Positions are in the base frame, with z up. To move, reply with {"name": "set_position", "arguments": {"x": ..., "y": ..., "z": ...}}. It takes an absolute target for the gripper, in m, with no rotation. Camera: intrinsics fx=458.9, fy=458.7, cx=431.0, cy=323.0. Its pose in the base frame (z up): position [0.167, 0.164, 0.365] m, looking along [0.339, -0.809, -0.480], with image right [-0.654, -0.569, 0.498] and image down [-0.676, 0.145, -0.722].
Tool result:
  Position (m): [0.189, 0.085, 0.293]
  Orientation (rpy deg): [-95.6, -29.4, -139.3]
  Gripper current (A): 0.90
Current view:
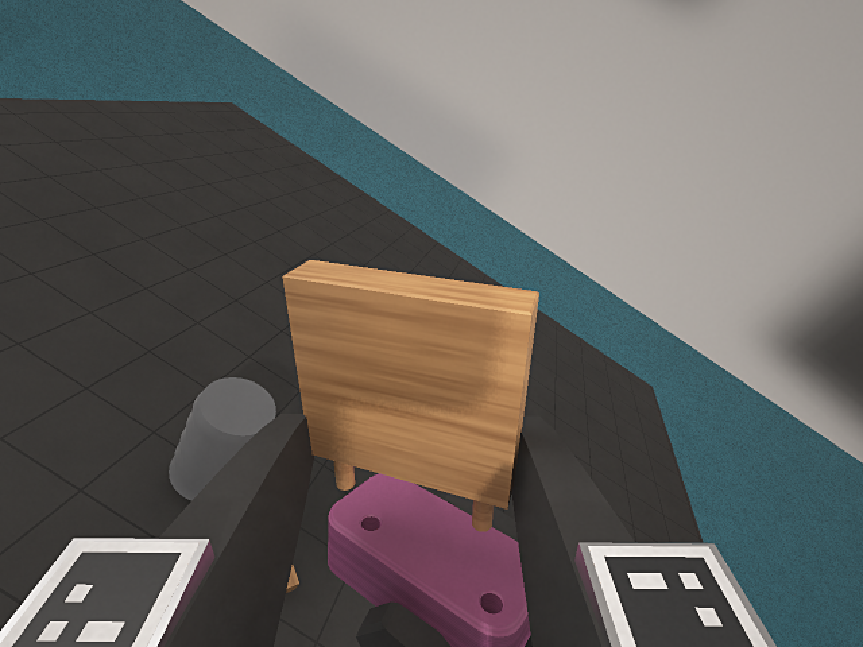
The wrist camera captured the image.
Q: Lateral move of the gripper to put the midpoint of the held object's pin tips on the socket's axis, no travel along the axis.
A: {"name": "set_position", "arguments": {"x": 0.182, "y": 0.087, "z": 0.296}}
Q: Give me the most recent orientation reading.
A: [-95.6, -29.4, -139.3]
